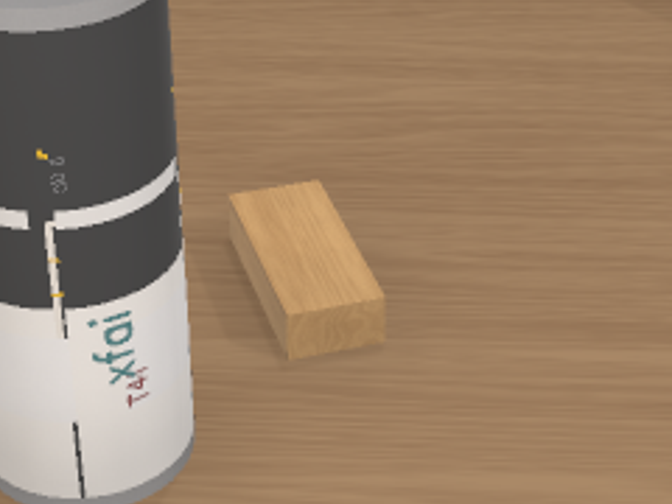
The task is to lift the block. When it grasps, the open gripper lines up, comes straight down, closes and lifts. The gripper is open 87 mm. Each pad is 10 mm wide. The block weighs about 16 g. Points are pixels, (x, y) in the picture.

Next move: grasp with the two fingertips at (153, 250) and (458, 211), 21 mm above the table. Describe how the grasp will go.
The fingers miss it, and close on air.
